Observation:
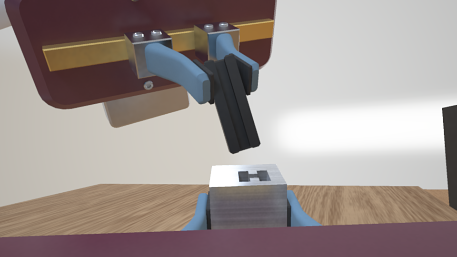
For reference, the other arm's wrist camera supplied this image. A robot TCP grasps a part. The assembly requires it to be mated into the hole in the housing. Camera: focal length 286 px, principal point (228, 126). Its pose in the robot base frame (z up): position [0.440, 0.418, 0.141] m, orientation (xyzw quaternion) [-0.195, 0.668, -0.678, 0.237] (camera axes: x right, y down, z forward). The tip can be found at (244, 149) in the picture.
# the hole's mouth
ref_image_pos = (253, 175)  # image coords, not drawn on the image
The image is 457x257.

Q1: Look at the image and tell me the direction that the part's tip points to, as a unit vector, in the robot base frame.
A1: [-0.19, -0.14, -0.97]
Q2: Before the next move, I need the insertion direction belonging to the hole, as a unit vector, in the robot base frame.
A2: [0.14, -0.16, -0.98]
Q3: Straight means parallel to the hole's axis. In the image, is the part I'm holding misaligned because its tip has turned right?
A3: Yes
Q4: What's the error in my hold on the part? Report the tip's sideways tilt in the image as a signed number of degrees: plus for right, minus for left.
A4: 15°
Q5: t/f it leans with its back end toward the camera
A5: false
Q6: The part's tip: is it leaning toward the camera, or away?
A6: toward
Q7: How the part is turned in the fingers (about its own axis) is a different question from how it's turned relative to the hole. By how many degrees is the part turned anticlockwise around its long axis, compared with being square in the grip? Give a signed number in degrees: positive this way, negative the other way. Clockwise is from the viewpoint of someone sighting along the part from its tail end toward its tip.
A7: -21
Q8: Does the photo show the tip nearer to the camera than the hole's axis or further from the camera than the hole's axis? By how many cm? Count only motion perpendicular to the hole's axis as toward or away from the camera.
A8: 0.21 cm nearer
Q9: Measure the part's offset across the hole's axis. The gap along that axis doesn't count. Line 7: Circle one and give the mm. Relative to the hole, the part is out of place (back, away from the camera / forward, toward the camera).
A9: Forward, toward the camera, 2.1 mm
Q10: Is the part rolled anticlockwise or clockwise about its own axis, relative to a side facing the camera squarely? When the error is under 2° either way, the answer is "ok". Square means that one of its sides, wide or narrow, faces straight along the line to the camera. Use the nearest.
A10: Anticlockwise
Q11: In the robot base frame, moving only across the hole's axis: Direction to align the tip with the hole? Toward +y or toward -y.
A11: -y
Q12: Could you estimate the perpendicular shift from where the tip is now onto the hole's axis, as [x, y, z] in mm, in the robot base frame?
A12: [-1.6, -3.5, 0.3]
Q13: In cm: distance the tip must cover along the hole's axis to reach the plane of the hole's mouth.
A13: 1.11 cm
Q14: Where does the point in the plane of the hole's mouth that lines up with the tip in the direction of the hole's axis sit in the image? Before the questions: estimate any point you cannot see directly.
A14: (245, 177)
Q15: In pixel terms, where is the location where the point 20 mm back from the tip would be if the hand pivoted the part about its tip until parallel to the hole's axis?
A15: (243, 96)
